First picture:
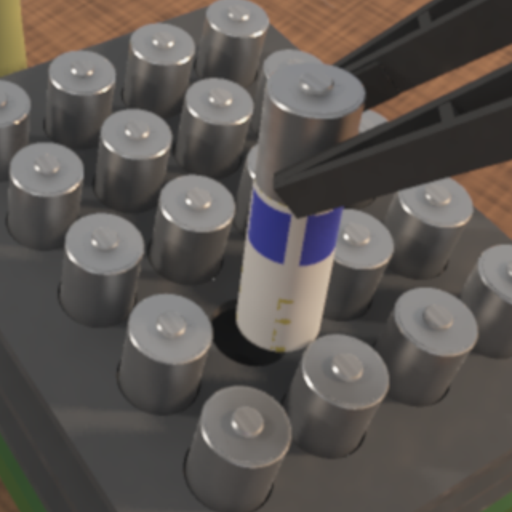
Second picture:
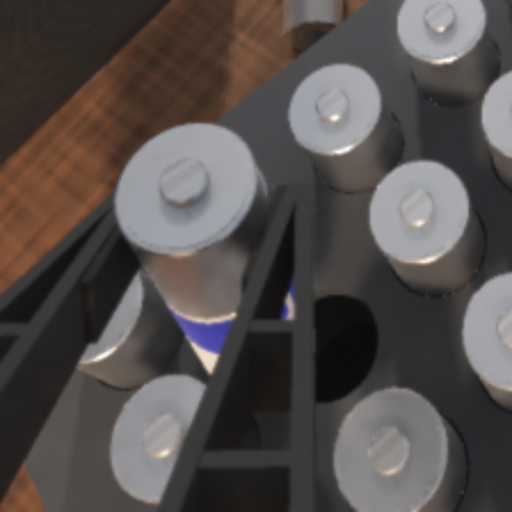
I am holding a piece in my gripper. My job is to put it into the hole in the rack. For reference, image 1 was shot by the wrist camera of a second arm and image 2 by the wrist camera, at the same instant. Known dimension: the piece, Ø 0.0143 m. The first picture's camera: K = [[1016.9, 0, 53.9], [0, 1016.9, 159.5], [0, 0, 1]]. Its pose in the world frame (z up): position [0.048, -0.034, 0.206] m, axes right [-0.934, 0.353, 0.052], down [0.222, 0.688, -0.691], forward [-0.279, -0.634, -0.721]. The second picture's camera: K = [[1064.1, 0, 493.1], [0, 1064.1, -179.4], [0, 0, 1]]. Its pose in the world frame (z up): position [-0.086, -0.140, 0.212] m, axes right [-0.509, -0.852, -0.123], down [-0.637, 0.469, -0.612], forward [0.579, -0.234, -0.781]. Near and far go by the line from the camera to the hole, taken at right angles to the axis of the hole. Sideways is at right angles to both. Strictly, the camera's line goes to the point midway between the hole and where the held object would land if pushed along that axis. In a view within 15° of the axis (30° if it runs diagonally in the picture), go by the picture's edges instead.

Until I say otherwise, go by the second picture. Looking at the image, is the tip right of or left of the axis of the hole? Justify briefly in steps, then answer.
Tip at [263, 348], hole at [326, 344]
Gap along the axis ≈ 11.9 mm
Pushed straight in, it lands at [287, 367]
Its miss has a component of 37.1 px left
Scale that way ≈ 6.72 px/mm
Offset = 37.1 / 6.72 = 5.5 mm
So: Left

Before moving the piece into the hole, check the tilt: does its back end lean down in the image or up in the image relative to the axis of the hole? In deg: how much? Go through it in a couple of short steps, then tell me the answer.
Tip at [263, 348]
50 mm back along its center line: [185, 185]
If it were straight, that would be at [116, 235]
The difference has a component of 50.7 px up in the image
At about 10.25 px/mm, that's 50.7 / 10.25 = 4.9 mm
Its back end leans asin(4.9 / 50) = 6° that way, so its tip points down in the image
So: Up, 6°

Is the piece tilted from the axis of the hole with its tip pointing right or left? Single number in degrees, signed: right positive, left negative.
-7

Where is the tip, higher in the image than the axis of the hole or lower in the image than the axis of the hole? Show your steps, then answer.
Tip at [263, 348], hole at [326, 344]
Gap along the axis ≈ 11.9 mm
Pushed straight in, it lands at [287, 367]
Its miss has a component of 21.9 px down in the image
Scale that way ≈ 7.59 px/mm
Offset = 21.9 / 7.59 = 2.9 mm
So: Lower

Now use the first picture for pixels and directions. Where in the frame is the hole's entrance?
[249, 331]

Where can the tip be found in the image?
[277, 321]

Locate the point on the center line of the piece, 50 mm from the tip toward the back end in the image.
[315, 87]

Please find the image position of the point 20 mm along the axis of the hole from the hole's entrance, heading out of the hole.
[271, 266]

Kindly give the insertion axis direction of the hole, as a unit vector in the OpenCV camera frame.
[-0.05, 0.69, 0.72]

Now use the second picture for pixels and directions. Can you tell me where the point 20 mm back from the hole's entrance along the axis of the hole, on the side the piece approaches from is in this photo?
[289, 309]

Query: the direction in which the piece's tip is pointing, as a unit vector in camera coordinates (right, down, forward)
[0.00, 0.69, 0.72]

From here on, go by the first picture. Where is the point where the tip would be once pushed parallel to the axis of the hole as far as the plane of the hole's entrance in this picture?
[263, 358]

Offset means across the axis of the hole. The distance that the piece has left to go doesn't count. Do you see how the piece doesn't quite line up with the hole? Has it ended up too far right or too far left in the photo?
It's ended up too far right.
